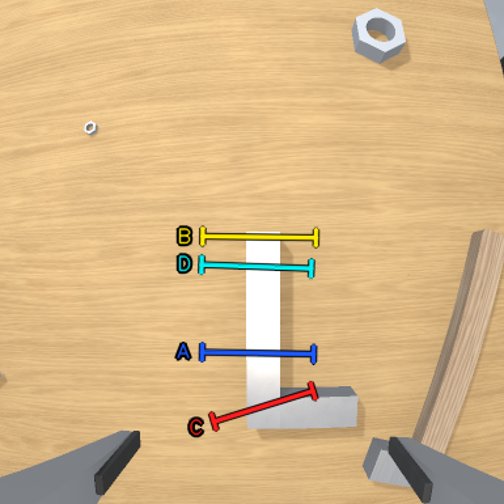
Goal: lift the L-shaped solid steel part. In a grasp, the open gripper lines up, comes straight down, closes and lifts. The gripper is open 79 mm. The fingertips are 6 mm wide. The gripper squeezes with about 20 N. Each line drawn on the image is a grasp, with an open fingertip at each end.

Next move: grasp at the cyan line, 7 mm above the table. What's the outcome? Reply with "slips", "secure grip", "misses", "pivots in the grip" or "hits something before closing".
pivots in the grip
